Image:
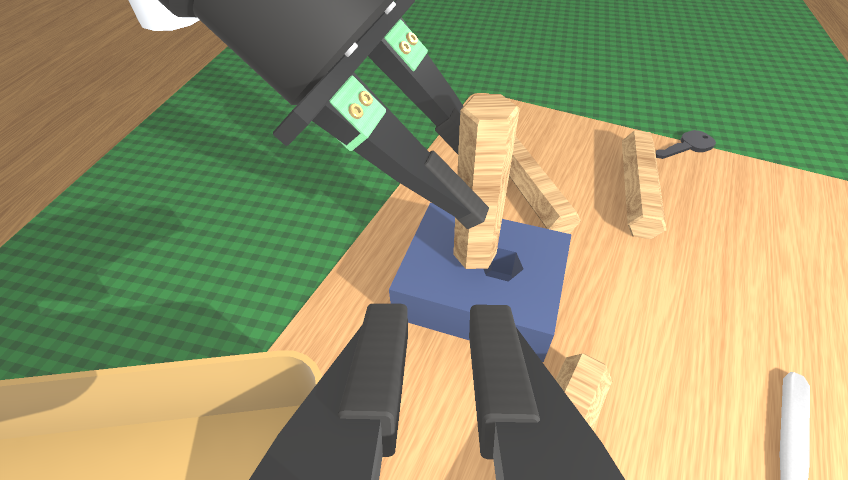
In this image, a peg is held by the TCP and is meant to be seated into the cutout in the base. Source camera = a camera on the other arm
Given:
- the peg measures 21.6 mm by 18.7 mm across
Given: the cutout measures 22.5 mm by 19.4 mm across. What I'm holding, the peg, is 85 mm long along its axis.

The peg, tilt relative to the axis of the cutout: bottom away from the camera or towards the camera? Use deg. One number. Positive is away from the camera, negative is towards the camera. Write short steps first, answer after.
Bottom at (474, 255)
50 mm back along its center line: (482, 179)
If it were straight, that would be at (482, 179)
The difference has a component of 0.0 px away from the camera
At about 1.58 px/mm, that's 0.0 / 1.58 = 0.0 mm
Its top leans asin(0.0 / 50) = 0° that way
Final answer: 0

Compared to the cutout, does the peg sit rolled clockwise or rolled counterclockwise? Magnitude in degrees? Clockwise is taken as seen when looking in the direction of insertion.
Counterclockwise, 20 degrees
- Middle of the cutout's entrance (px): (501, 263)
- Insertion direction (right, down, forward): [0.02, 0.66, 0.75]
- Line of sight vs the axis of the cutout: 39 degrees
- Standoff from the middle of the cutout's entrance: 2.6 mm
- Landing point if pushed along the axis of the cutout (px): (474, 258)
